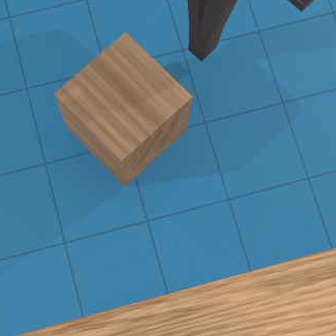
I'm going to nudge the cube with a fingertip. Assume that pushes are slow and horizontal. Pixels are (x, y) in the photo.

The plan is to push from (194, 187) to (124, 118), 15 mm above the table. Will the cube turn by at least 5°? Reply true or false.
false
